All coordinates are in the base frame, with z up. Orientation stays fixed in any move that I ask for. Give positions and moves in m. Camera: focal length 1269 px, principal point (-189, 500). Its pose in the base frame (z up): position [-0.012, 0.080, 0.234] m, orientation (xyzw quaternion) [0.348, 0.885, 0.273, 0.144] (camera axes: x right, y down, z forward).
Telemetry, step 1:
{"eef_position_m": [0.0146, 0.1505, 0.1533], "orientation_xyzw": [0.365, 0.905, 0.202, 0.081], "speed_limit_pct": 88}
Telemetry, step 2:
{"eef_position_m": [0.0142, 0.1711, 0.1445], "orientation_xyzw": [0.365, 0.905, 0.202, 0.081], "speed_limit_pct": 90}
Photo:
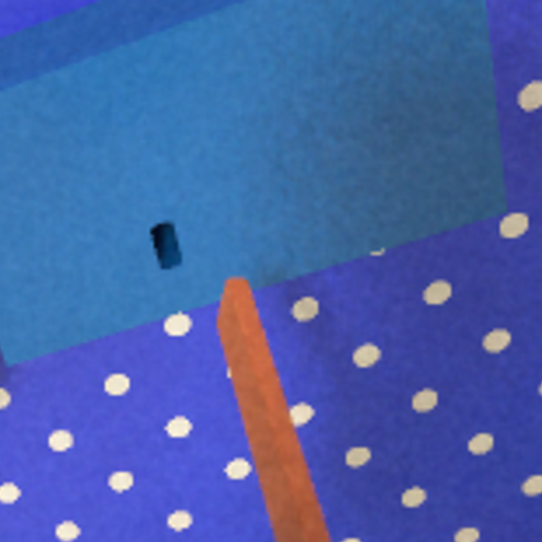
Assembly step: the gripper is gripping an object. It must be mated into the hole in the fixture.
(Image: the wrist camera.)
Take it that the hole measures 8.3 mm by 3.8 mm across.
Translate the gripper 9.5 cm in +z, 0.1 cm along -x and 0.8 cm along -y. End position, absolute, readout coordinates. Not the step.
[0.0132, 0.1631, 0.2395]

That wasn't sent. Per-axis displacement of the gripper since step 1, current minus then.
[-0.0004, 0.0206, -0.0088]

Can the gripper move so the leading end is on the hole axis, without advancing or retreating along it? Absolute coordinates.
[0.0220, 0.1795, 0.1445]
